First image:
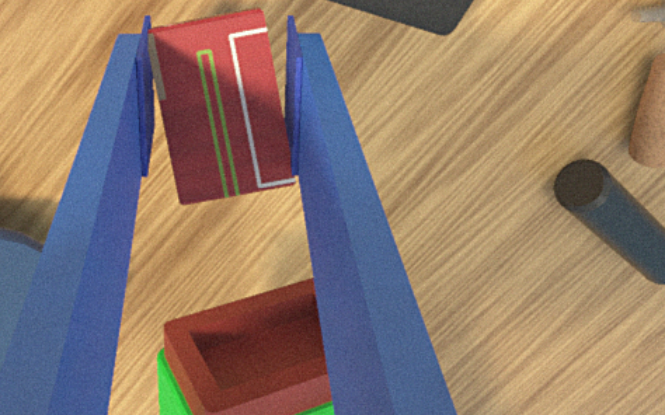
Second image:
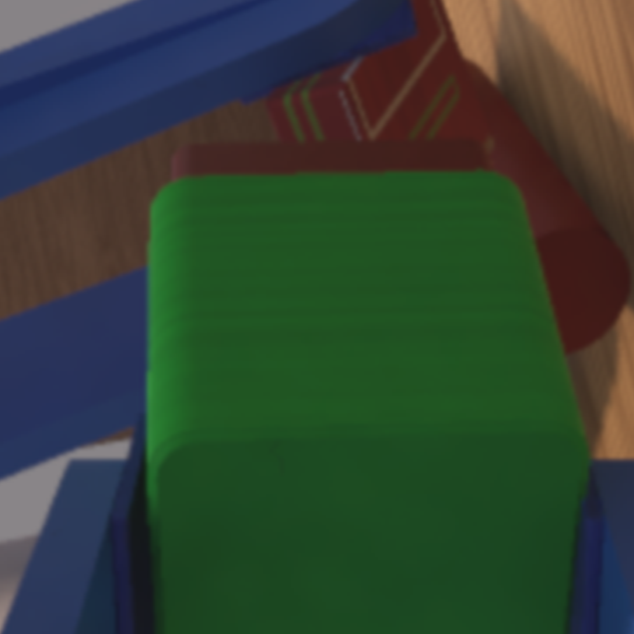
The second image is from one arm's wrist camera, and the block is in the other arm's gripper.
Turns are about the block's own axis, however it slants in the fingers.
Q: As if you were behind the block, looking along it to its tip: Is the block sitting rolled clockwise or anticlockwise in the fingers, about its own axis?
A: clockwise
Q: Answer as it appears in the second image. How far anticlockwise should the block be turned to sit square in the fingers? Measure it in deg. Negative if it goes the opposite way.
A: -2
